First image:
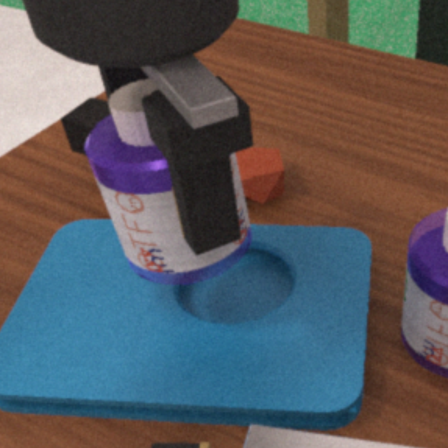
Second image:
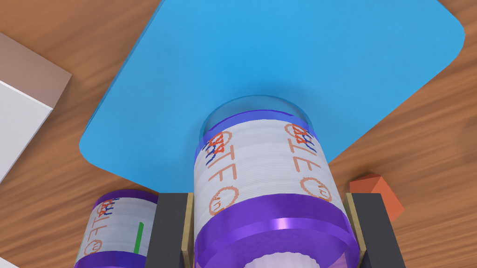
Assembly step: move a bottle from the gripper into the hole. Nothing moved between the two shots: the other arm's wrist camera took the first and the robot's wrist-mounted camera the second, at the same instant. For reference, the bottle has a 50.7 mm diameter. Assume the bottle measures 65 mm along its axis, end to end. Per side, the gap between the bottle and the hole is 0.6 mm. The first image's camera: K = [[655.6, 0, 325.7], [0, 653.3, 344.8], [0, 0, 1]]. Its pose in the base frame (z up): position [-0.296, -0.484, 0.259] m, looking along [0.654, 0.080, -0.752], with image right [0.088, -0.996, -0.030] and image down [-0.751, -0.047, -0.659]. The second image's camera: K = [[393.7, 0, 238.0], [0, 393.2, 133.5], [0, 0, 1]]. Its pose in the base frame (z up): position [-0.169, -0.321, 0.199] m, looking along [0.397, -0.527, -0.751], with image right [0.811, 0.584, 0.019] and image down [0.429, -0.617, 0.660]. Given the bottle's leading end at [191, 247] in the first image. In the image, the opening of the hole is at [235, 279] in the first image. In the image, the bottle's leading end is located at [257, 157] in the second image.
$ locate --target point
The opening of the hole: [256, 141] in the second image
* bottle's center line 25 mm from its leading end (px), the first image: [175, 195]
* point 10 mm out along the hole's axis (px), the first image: [232, 262]
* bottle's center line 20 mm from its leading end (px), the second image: [263, 194]
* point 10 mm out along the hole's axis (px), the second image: [257, 156]
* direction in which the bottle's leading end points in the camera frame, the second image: [-0.09, -0.64, 0.77]
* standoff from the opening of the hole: 28 mm
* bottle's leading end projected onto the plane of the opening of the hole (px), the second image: [253, 114]
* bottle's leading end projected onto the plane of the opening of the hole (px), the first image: [202, 295]

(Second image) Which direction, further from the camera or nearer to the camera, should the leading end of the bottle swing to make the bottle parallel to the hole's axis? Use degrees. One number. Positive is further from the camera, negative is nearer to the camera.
-1

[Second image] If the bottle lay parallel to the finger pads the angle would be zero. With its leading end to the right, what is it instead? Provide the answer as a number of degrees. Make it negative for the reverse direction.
-5

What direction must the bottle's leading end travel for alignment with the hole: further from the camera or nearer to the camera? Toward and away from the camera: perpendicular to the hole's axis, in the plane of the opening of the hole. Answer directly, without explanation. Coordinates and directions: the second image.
further

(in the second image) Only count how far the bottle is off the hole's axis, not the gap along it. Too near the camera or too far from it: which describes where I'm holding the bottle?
Too near the camera.

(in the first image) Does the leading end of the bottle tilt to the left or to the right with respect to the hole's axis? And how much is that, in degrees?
3° right

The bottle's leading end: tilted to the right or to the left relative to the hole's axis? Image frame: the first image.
right
